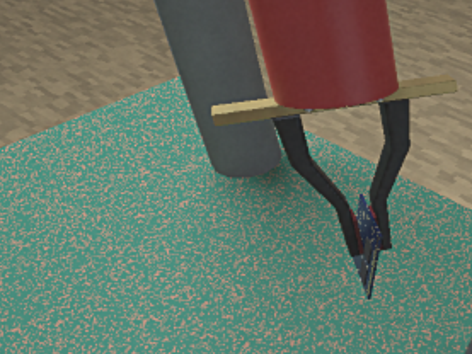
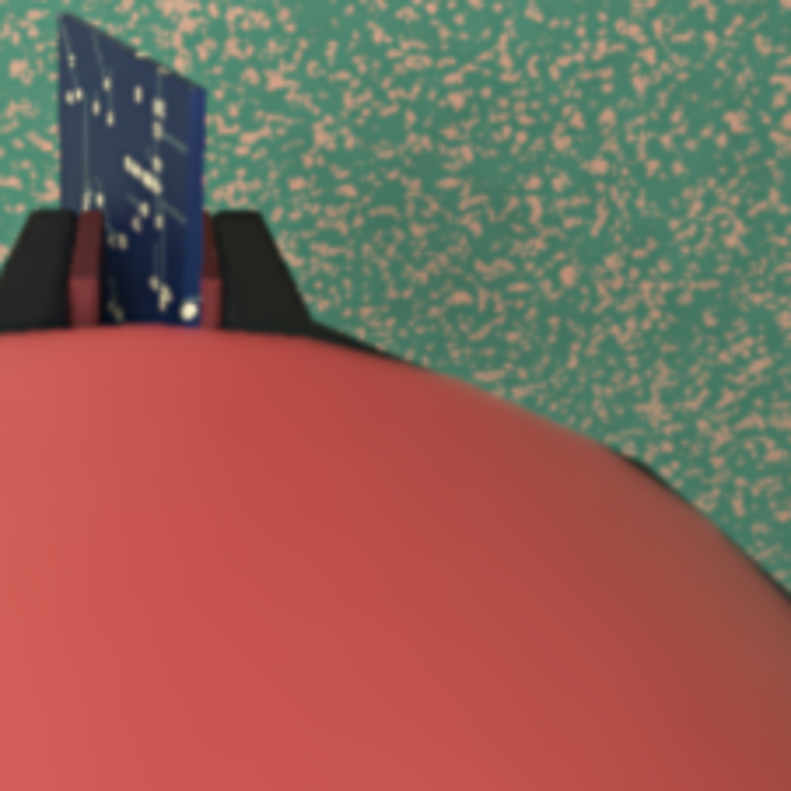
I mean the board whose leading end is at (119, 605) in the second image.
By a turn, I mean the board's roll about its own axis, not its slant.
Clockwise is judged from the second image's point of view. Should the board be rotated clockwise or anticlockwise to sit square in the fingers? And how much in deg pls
Clockwise, 20 degrees

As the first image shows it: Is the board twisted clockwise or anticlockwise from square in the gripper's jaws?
Clockwise
